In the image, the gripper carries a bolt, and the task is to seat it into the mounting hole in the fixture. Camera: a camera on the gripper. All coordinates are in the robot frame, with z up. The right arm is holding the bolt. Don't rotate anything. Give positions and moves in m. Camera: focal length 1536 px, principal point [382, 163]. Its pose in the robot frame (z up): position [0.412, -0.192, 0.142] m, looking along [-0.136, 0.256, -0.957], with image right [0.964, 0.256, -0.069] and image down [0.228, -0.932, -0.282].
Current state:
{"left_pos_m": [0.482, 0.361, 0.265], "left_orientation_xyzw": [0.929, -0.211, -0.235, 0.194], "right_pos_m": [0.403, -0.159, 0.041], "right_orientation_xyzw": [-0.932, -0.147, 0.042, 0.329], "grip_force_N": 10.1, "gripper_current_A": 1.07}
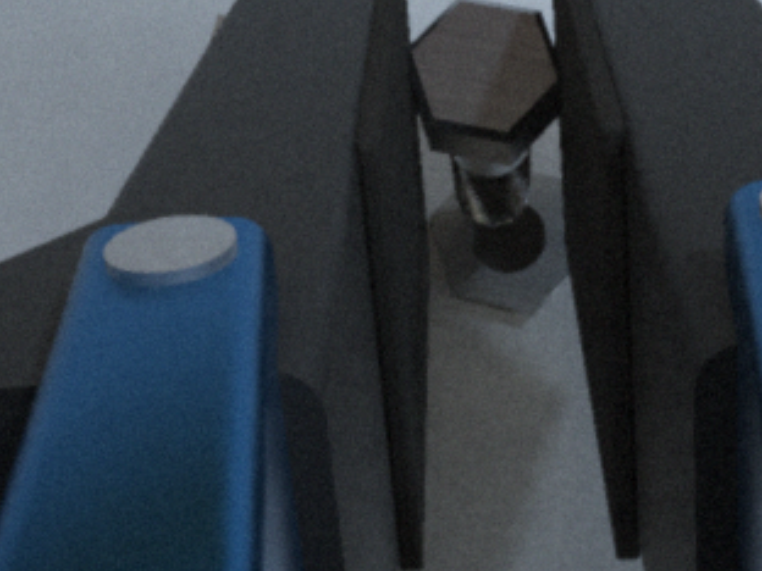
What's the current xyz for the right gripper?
[0.403, -0.159, 0.041]

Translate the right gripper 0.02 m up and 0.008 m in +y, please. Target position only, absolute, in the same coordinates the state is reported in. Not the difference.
[0.403, -0.151, 0.061]
